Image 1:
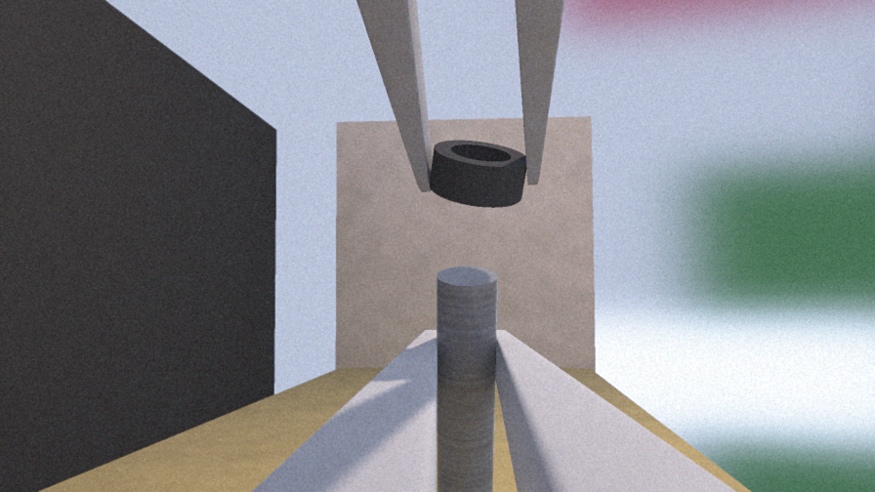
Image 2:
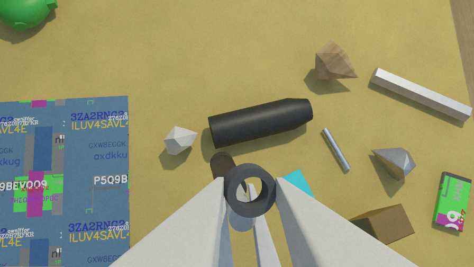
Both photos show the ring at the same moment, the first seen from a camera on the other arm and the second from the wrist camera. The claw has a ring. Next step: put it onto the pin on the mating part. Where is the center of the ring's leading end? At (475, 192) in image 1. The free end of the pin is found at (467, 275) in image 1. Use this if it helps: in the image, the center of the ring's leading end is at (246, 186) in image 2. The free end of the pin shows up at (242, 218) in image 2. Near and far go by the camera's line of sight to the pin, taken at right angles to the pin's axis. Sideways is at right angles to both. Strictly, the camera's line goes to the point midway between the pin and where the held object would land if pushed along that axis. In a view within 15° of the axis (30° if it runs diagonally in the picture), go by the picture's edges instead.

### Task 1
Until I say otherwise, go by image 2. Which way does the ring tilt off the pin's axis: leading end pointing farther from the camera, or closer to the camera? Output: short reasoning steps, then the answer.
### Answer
If it were straight, the ring would be seen about 15° from end-on
It's seen about 22° from end-on
Its back end leans 22 - 15 = 7° farther from the camera, so its leading end points closer to the camera
Answer: Closer
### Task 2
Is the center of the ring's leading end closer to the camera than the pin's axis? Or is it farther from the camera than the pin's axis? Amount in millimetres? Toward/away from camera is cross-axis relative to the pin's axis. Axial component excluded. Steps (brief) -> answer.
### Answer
Image 2: leading end at (246, 186), pin at (242, 218)
Image 1: leading end at (475, 192), pin at (467, 275)
Let g be the gap along the axis, d the offset away from image 2's camera, and s the offset to the right in image 2
s ≈ 6.0 mm
In image 2 it looks -9.6 mm out along the axis: 0.31 g + 0.95 d - 0.05 s = -9.6
In image 1 it looks 15.4 mm out along the axis: 0.95 g - 0.3 d + 0.11 s = 15.4
Solving: g = 11.3 mm, d = -13.5 mm
Answer: Closer, 13.5 mm
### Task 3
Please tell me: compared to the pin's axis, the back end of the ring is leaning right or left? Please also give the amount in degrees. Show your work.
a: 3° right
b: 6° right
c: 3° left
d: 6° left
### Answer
Leading end at (246, 186)
10 mm back along its center line: (254, 195)
If it were straight, that would be at (250, 193)
The difference has a component of 3.0 px right
At about 3.05 px/mm, that's 3.0 / 3.05 = 1.0 mm
Its back end leans asin(1.0 / 10) = 6° that way, so its leading end points left
Answer: b
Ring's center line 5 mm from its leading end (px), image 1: (479, 166)
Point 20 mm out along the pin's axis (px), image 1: (468, 160)
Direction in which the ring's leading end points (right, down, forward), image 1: [-0.12, 0.93, 0.36]
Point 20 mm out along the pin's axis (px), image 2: (249, 236)
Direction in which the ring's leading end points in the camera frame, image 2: [-0.23, -0.16, 0.96]
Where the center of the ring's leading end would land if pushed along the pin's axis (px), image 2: (243, 180)
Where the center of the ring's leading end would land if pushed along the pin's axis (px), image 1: (474, 250)
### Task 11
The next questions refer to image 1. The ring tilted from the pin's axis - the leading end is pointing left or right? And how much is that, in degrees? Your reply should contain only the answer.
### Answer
Left, 7°
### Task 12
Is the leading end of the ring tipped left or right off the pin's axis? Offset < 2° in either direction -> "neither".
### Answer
Left
